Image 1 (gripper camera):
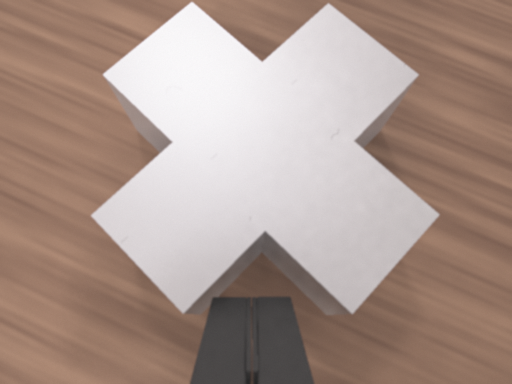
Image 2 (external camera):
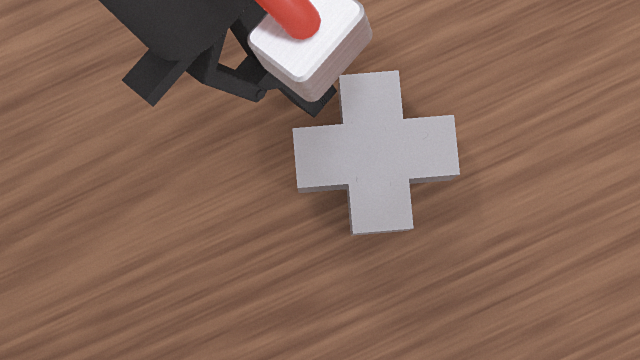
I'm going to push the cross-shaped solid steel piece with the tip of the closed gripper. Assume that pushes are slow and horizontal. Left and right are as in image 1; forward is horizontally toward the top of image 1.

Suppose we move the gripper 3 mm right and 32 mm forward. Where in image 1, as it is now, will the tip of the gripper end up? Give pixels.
(262, 197)

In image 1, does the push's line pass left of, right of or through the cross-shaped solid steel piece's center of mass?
Through it

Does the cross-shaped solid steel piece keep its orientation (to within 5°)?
Yes

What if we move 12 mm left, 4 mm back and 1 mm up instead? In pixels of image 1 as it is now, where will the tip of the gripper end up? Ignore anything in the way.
(197, 350)
